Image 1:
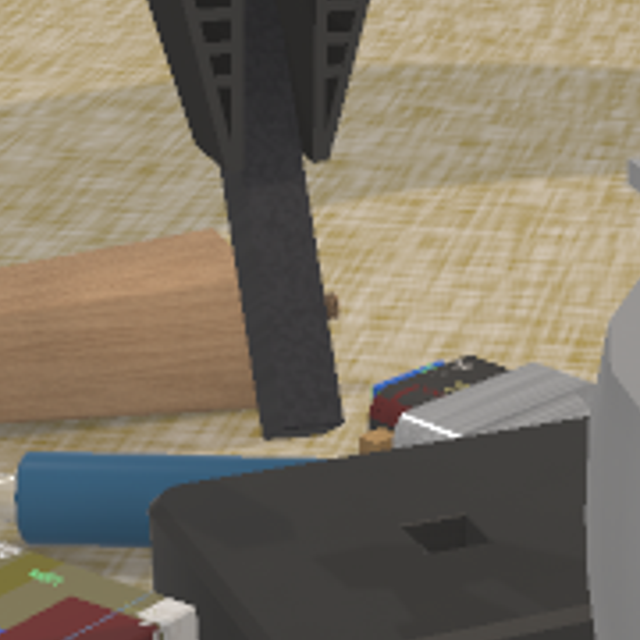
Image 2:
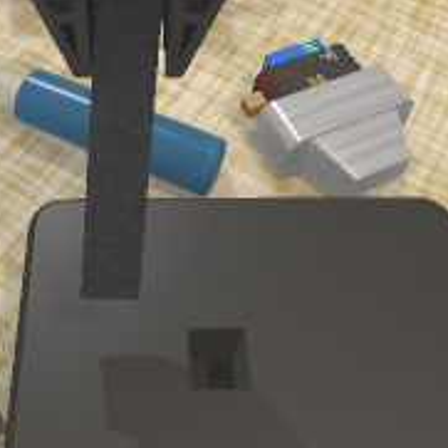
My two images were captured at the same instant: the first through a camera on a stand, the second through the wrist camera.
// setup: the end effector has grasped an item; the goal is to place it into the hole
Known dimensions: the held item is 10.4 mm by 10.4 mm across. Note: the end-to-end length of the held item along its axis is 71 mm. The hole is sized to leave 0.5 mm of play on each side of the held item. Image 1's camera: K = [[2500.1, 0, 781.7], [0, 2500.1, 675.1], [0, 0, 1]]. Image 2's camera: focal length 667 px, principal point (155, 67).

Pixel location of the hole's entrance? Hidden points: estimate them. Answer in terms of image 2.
(218, 357)
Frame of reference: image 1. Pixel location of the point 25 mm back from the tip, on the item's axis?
(279, 280)
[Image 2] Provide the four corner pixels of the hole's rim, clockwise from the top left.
(188, 329), (243, 328), (250, 387), (191, 388)
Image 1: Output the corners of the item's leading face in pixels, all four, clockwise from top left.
(266, 440), (284, 430), (341, 425), (322, 435)
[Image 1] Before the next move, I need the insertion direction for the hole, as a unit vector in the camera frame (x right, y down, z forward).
[-0.06, 0.88, 0.48]
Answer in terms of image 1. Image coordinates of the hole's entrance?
(447, 533)
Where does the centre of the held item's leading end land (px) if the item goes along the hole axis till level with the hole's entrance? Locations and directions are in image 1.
(307, 537)
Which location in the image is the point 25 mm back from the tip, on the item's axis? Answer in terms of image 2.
(117, 159)
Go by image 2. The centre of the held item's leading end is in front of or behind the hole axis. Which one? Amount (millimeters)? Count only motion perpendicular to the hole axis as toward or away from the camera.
4.3 mm behind
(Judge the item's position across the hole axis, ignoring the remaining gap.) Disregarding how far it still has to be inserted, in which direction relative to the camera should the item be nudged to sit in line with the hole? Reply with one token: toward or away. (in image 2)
toward
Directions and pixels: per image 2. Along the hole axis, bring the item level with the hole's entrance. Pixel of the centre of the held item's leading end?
(111, 321)
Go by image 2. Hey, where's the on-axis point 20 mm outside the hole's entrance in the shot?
(230, 319)
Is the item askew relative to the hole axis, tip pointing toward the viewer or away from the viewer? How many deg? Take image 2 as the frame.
32° toward
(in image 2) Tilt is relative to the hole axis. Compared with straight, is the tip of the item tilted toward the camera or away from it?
The tip is tilted 32° toward the camera.
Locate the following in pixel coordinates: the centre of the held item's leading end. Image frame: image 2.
(109, 283)
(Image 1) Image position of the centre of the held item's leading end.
(303, 433)
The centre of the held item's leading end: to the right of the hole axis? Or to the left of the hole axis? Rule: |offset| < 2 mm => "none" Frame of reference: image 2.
left
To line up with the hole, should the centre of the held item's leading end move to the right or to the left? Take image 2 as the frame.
right
